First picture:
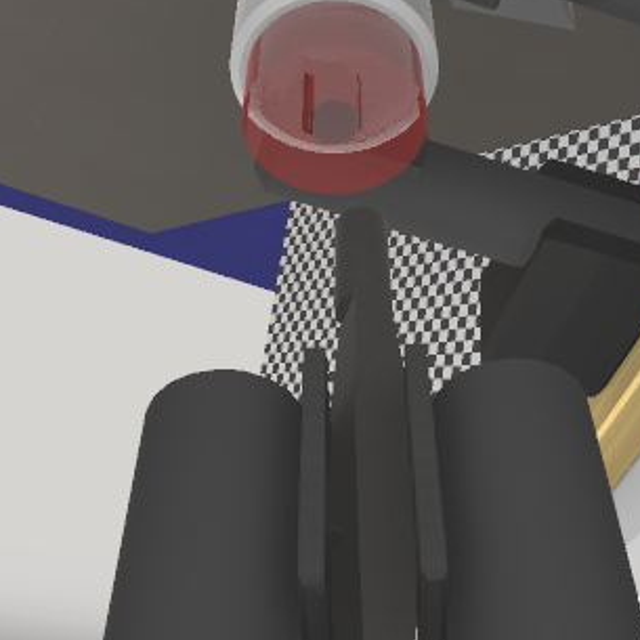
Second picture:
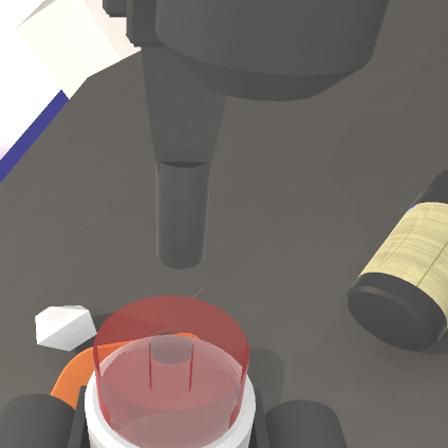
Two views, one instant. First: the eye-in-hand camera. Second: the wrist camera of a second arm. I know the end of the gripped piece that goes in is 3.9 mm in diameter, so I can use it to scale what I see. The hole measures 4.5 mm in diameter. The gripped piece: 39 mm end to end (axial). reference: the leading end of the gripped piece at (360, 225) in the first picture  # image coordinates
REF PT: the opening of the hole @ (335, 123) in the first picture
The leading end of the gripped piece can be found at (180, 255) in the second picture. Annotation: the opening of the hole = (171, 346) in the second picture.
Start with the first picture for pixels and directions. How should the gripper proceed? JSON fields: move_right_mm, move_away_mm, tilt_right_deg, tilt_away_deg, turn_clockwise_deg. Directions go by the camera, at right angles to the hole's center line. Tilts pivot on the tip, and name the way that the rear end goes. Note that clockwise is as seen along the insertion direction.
{"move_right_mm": -1.9, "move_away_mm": 0.0, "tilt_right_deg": 0, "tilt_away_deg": 0, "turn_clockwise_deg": 0}
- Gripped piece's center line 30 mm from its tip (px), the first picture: (373, 611)
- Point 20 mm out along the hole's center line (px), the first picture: (336, 298)
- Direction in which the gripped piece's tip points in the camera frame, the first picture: [-0.04, -0.63, 0.78]
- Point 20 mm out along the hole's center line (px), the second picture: (175, 160)
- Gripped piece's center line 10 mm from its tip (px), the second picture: (184, 137)
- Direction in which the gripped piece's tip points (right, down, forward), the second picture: [-0.01, 0.74, 0.67]
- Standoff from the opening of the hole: 12.6 mm
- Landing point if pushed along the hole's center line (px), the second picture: (176, 360)
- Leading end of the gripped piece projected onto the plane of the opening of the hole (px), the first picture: (357, 122)
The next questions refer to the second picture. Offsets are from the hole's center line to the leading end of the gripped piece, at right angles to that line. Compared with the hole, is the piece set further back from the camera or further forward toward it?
Further forward
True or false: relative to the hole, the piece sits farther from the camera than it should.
False
